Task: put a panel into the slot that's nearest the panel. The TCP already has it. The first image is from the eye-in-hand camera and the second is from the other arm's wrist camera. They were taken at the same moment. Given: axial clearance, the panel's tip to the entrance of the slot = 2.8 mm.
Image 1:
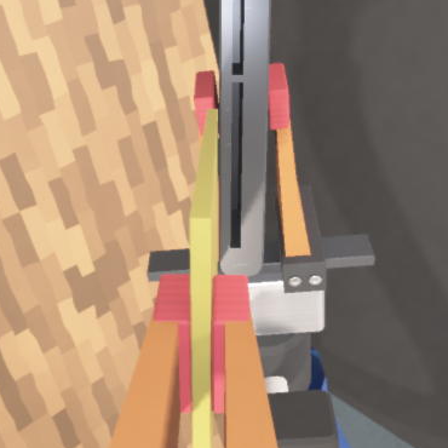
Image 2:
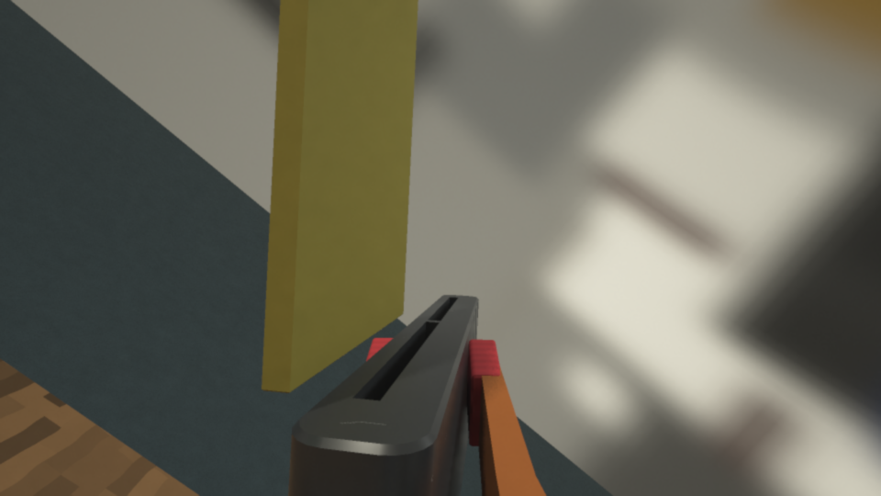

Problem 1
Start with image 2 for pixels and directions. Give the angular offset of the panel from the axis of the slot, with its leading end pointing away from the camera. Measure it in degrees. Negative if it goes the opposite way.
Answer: 0

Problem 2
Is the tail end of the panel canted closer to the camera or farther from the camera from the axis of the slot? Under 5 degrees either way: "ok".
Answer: ok

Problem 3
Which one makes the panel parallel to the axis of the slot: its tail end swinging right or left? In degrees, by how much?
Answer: 0 degrees

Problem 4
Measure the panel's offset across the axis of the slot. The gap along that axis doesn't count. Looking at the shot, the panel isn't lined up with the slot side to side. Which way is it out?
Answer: Left

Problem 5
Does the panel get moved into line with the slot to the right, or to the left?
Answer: right

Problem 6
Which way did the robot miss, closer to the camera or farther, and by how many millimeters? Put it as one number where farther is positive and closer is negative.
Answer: -6.0 mm

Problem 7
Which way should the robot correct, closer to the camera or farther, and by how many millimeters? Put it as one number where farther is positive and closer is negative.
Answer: +6.0 mm
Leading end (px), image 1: [212, 194]
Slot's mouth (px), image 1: [236, 168]
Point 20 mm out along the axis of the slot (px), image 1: [238, 187]
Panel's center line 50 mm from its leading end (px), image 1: [208, 259]
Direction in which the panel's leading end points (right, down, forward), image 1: [0.01, -0.29, 0.96]
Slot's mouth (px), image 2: [411, 346]
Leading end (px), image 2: [359, 338]
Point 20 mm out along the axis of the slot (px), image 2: [416, 248]
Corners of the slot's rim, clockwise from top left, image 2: [426, 321], [439, 322], [380, 400], [352, 398]
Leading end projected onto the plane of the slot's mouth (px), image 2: [358, 353]
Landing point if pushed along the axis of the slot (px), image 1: [212, 191]
